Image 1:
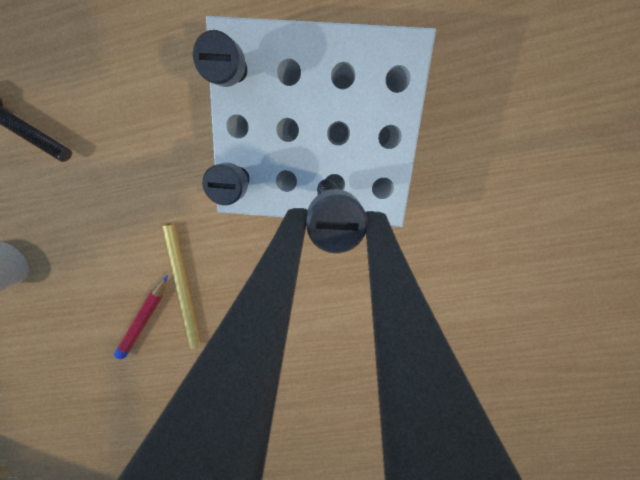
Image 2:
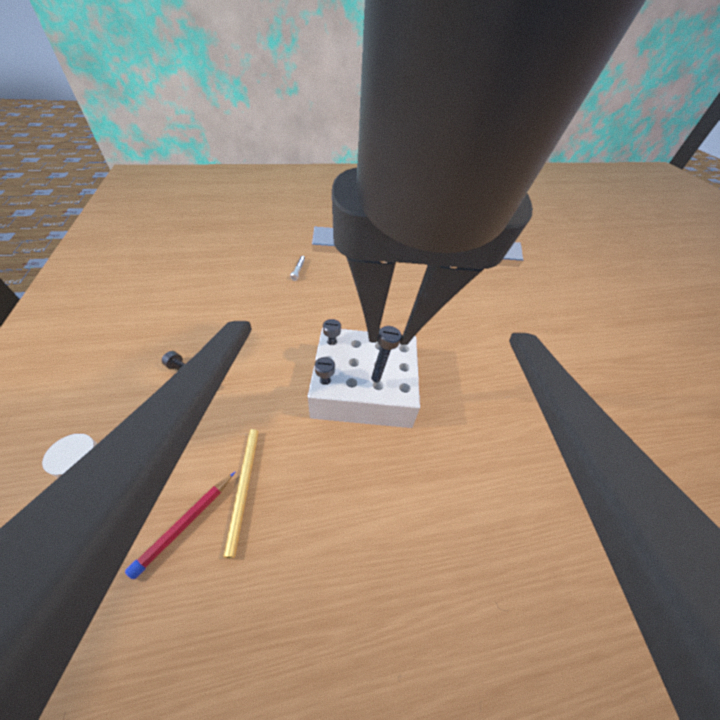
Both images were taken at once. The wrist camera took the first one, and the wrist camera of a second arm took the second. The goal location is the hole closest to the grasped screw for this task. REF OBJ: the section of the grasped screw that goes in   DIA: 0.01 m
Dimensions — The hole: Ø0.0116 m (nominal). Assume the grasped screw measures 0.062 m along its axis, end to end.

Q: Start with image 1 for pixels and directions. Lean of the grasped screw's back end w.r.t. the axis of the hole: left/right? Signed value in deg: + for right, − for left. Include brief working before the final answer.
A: Leading end at (326, 188)
50 mm back along its center line: (334, 215)
If it were straight, that would be at (320, 215)
The difference has a component of 13.9 px right
At about 2.93 px/mm, that's 13.9 / 2.93 = 4.7 mm
Its back end leans asin(4.7 / 50) = 5° that way, so its leading end points left
Answer: +5

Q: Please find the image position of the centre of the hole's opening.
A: (334, 184)

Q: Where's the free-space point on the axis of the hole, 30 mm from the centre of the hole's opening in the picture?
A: (333, 196)

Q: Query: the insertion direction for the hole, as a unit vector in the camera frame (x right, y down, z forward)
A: [0.06, -0.35, 0.94]

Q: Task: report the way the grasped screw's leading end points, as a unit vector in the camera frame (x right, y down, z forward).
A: [-0.03, -0.35, 0.94]

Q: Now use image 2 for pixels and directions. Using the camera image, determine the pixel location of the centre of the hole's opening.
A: (378, 385)

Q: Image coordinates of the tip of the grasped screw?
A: (375, 378)

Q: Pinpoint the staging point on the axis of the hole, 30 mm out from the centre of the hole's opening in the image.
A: (381, 365)

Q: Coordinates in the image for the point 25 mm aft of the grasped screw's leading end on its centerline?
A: (381, 362)

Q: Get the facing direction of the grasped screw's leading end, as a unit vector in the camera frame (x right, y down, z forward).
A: [-0.16, 0.63, 0.76]

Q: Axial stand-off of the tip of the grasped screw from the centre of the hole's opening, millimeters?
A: 10.5 mm

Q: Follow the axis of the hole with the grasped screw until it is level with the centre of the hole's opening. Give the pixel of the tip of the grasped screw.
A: (374, 385)

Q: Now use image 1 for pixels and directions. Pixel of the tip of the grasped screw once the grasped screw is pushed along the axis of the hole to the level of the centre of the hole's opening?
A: (327, 184)
